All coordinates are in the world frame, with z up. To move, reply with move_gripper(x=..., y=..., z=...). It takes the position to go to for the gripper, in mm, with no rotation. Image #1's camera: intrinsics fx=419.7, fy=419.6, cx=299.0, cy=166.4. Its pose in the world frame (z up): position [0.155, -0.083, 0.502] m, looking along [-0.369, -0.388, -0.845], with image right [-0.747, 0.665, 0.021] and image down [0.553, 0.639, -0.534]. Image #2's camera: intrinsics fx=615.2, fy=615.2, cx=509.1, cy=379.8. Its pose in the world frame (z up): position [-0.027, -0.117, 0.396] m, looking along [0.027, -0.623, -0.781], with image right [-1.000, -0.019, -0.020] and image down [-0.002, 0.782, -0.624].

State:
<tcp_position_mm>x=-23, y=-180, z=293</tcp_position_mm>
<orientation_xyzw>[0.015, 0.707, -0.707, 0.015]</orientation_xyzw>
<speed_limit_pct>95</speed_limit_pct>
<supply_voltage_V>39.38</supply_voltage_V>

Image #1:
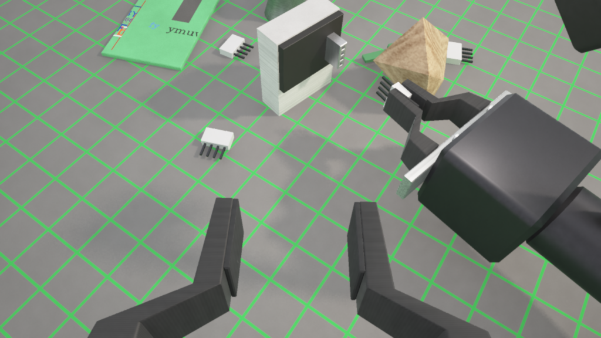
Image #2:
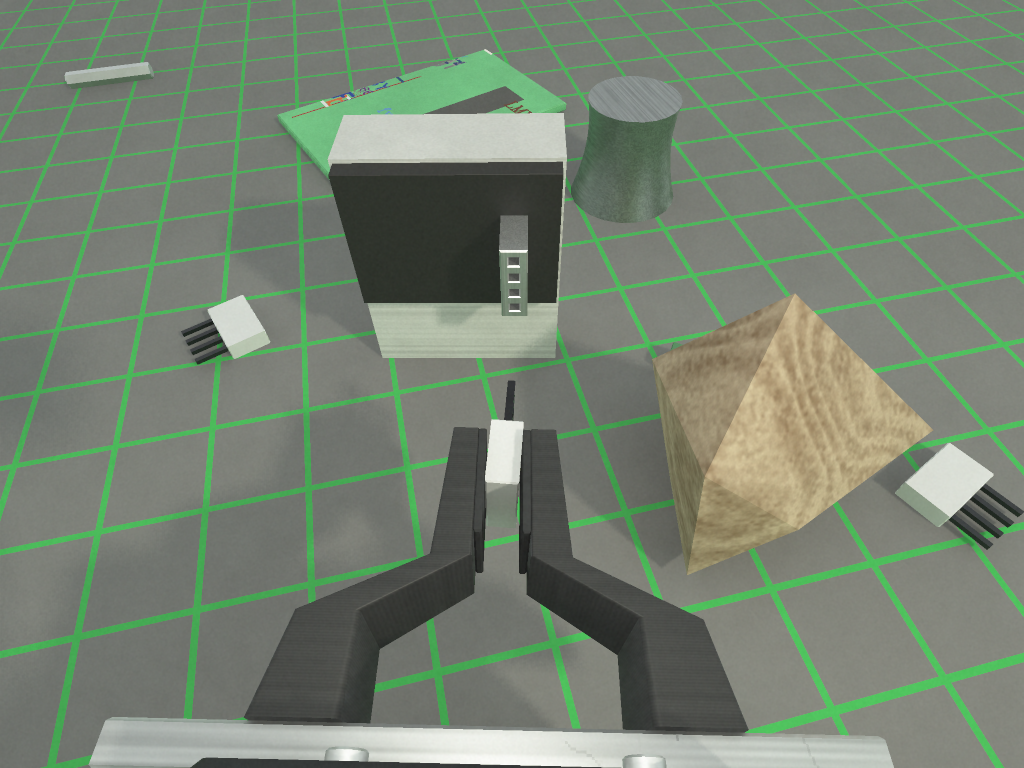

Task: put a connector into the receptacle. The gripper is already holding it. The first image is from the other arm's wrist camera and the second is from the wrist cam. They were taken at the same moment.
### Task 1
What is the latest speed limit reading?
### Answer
95%
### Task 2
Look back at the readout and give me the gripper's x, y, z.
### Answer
x=-23, y=-180, z=293
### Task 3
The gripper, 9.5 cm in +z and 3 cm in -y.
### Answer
move_gripper(x=-23, y=-210, z=388)
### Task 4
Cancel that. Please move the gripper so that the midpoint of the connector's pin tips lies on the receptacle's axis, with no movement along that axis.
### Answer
move_gripper(x=-23, y=-180, z=293)
